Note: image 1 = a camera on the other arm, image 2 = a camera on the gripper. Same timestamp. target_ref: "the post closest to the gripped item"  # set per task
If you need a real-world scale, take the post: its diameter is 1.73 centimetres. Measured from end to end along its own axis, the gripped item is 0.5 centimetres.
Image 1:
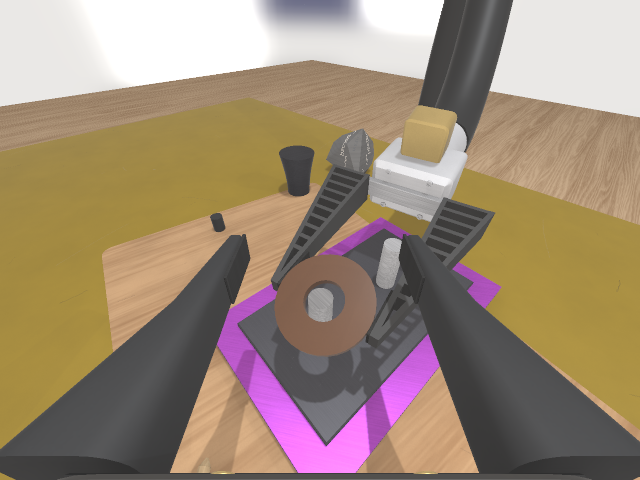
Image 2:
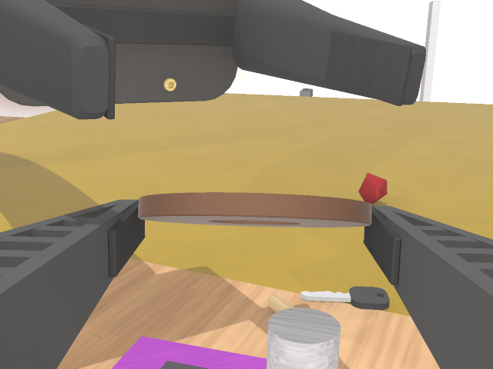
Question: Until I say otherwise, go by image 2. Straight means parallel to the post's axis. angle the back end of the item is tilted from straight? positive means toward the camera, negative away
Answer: -21°

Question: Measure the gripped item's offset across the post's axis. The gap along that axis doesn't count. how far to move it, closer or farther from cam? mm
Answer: closer, 13.5 mm

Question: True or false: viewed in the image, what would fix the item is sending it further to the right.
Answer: True
